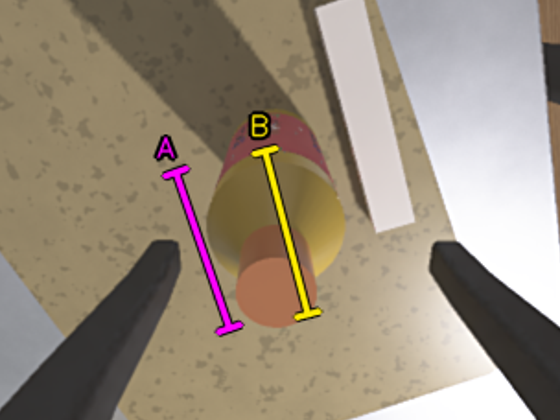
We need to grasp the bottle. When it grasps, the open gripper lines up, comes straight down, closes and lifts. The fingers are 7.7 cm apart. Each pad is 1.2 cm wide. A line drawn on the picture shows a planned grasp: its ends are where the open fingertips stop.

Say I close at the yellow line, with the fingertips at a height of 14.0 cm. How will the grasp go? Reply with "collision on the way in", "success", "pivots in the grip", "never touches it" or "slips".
success
